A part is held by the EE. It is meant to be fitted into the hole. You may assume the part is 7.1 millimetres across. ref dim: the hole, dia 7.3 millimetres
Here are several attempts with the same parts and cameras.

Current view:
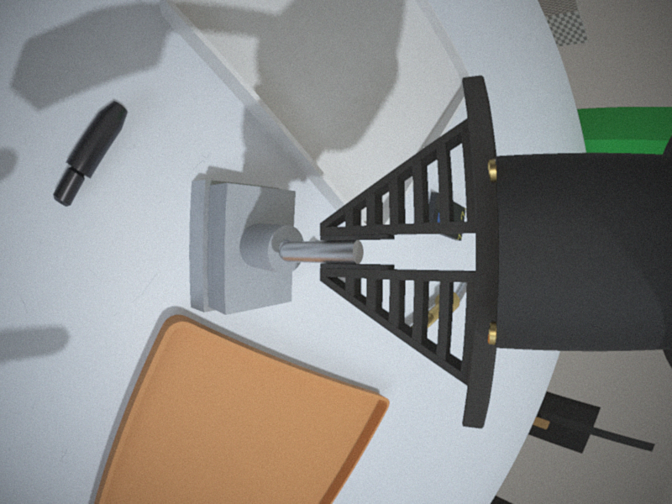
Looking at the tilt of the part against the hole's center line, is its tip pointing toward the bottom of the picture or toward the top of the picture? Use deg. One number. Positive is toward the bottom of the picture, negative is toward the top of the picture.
6
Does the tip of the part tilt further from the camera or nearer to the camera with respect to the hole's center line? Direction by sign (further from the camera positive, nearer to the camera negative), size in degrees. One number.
-7
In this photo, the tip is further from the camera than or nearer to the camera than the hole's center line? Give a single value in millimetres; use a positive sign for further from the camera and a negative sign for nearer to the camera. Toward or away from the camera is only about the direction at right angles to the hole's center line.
-5.5
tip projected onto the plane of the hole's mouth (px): (275,251)

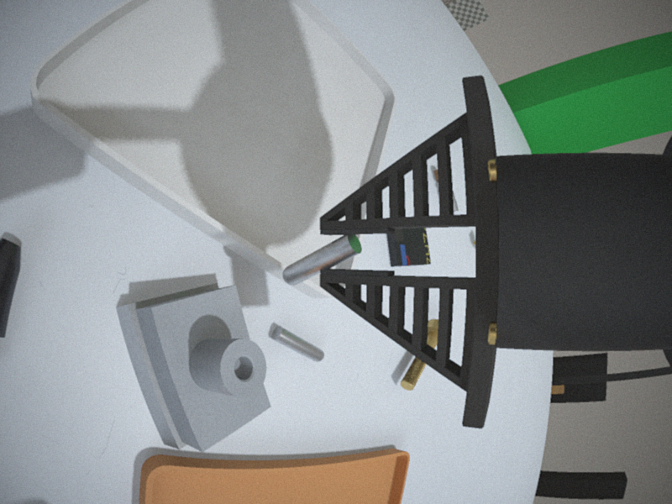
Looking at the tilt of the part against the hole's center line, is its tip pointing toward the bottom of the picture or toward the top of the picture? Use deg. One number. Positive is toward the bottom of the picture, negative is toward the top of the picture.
12
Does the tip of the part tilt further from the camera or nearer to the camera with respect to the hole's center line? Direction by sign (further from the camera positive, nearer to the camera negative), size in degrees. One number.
2
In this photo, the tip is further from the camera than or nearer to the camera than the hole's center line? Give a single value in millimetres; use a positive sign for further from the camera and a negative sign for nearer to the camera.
20.0
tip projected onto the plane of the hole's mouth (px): (281,279)

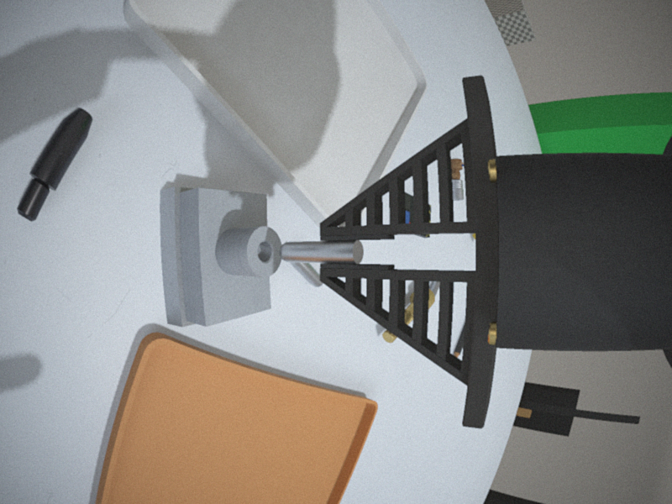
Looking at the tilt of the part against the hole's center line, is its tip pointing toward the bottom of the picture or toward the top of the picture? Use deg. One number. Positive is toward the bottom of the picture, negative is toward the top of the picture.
0
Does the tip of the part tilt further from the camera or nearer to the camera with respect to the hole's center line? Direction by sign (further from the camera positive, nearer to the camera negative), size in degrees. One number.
0
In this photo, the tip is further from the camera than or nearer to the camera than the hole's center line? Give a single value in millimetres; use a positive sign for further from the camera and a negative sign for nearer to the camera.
2.1
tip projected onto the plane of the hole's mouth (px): (269,252)
